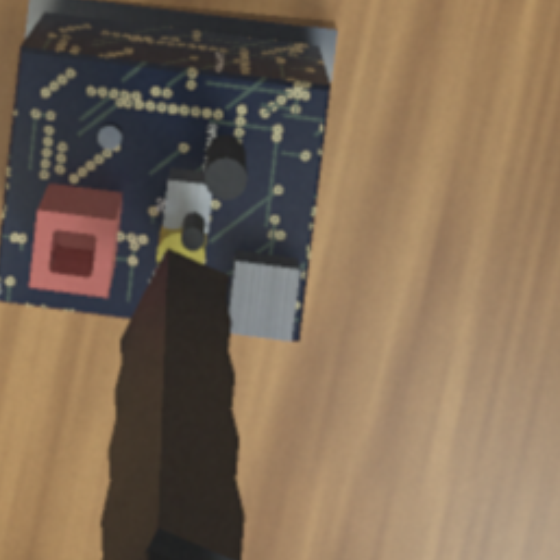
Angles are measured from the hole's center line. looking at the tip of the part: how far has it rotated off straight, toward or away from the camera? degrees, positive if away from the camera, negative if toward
-4°
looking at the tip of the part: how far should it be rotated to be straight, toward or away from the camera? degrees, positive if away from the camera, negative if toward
+4°
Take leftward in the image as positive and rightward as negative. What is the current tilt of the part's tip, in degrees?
3°
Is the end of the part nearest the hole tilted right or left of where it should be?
left
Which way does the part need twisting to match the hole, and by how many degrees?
Counterclockwise, 20°
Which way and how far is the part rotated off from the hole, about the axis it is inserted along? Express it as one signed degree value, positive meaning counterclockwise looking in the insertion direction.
-20°
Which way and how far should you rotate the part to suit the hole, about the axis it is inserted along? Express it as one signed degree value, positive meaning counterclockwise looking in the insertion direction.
+20°
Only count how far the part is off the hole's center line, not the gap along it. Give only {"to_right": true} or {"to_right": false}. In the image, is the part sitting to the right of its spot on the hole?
{"to_right": true}
